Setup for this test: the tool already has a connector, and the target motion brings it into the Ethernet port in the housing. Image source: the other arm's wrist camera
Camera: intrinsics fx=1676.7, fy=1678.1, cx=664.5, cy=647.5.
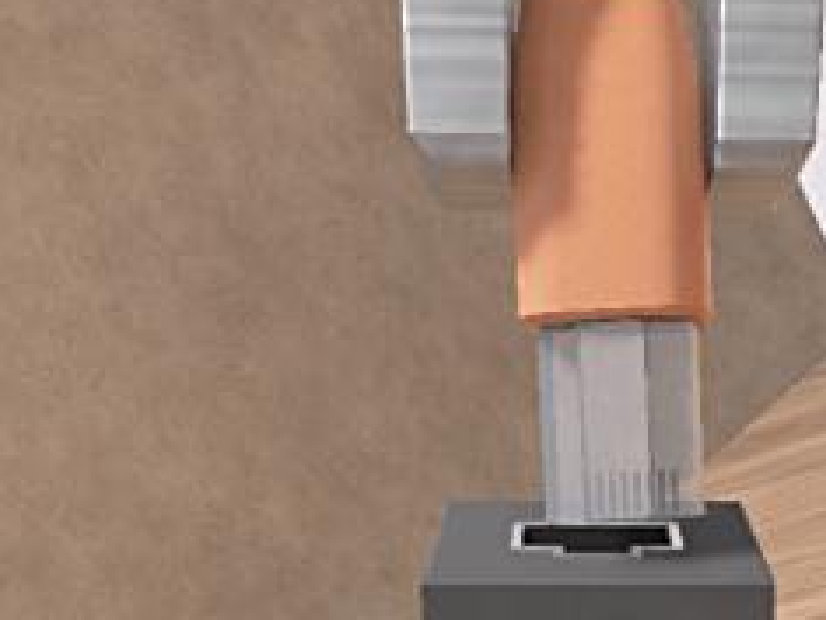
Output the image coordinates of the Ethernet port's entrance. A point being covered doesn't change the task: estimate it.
(596, 536)

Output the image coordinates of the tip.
(627, 521)

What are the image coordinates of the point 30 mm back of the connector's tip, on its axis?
(609, 128)

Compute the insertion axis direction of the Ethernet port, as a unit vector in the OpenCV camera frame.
[-0.01, 0.95, 0.31]

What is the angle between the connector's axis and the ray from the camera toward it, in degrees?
90°

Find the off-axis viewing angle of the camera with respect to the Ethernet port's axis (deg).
76°

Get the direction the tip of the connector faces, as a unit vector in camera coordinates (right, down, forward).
[0.04, 1.00, 0.08]

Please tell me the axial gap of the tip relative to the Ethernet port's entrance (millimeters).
2 mm

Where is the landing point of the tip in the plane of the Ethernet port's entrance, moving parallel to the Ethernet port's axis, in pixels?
(627, 545)

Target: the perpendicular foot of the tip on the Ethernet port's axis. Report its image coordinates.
(596, 512)

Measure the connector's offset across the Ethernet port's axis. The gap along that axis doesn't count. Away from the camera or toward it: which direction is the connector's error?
Toward the camera.

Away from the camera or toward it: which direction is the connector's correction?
Away from the camera.

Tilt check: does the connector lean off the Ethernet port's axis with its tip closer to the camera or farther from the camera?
Closer

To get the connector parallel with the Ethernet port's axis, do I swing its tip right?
No

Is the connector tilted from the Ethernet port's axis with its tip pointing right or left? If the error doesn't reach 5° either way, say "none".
none

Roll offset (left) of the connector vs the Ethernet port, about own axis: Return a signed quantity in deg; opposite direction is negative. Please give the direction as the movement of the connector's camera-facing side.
9
